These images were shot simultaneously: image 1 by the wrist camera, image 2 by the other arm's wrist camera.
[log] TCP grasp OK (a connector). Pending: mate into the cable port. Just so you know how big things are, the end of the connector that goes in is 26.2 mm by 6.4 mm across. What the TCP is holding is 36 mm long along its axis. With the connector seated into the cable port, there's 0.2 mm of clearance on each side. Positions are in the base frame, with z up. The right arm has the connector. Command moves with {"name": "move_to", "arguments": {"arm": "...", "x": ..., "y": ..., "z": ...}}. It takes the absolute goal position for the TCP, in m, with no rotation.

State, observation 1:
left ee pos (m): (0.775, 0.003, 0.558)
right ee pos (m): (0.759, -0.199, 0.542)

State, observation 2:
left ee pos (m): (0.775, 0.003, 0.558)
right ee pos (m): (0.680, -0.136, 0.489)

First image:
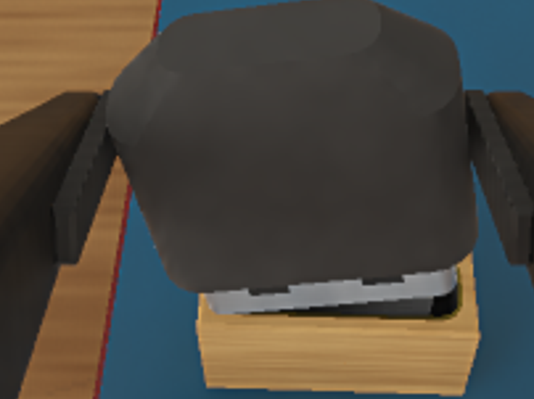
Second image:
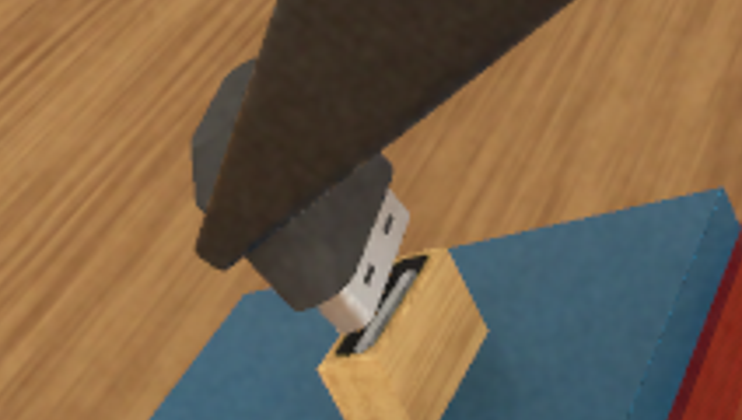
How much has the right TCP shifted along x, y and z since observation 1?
(-0.079, 0.063, -0.053)
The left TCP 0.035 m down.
{"name": "move_to", "arguments": {"arm": "left", "x": 0.775, "y": 0.003, "z": 0.523}}
